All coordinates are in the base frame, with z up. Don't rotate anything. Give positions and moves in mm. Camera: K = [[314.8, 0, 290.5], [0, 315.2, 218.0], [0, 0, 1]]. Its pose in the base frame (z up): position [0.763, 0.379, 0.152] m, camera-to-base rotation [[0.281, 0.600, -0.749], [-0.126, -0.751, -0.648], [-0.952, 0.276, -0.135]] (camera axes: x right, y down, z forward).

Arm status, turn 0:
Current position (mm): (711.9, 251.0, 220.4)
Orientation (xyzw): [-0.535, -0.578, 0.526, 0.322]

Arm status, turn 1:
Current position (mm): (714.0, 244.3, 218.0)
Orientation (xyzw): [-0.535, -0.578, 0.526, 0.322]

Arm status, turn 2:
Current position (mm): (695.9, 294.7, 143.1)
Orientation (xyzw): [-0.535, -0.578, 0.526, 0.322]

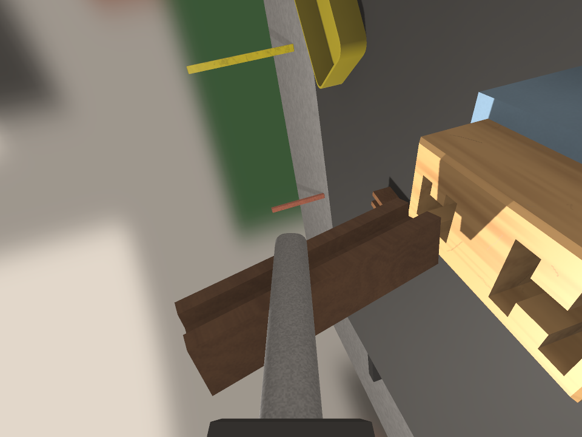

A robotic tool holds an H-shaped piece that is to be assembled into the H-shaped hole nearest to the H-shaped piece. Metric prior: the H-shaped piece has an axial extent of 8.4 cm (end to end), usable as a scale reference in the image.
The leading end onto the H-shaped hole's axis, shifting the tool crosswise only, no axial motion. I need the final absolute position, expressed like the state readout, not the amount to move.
(687.9, 293.9, 143.1)
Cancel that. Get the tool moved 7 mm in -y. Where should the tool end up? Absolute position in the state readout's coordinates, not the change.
(695.9, 287.7, 143.1)
